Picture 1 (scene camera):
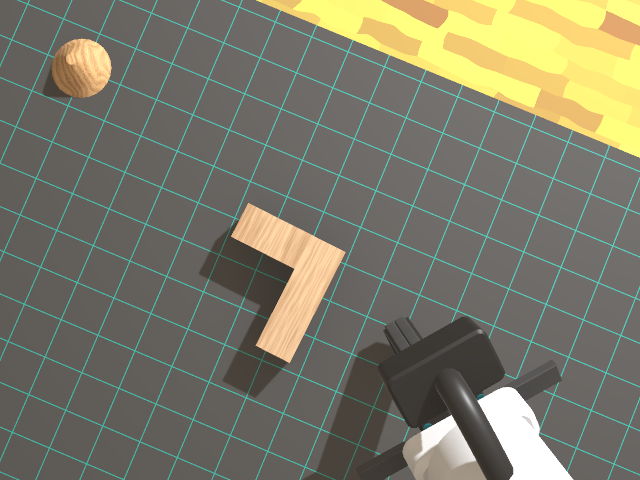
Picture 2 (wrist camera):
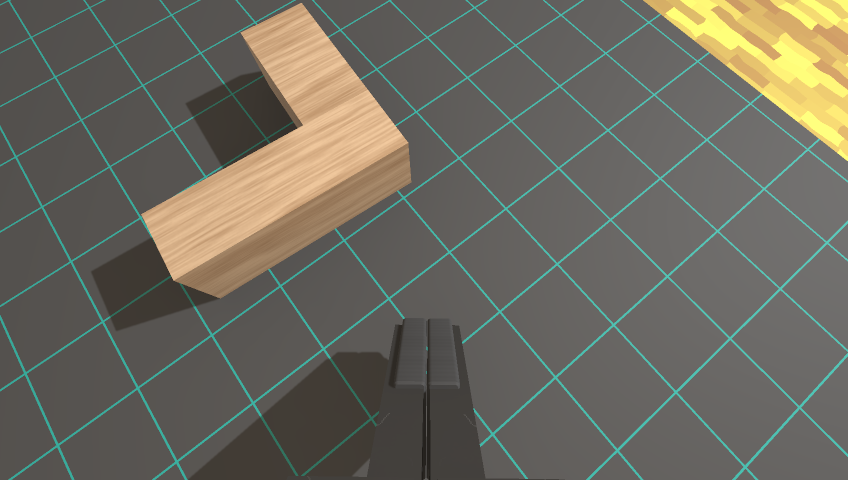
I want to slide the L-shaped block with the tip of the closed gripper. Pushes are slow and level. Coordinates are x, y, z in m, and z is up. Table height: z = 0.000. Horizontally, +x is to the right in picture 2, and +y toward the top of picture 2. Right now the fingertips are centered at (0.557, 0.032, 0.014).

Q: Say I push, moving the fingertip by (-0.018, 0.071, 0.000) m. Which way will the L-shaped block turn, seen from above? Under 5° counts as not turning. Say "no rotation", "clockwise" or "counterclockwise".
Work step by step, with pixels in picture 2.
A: The push goes from (426, 356) to (376, 154).
In picture 2, it goes mostly up.
The center of mass is at (300, 153).
The push's line passes right of the center of mass.
Pushing up, right of the center of mass, turns it counterclockwise.
Answer: counterclockwise
